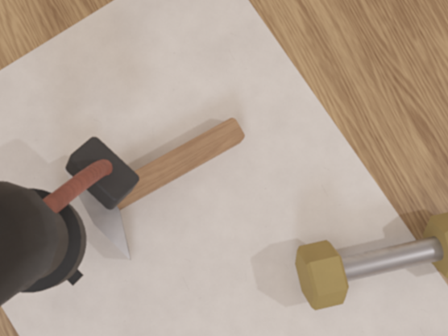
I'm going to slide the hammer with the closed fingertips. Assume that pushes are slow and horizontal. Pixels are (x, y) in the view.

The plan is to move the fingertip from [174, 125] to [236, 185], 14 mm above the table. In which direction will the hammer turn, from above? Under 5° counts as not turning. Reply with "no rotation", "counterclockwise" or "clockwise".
clockwise
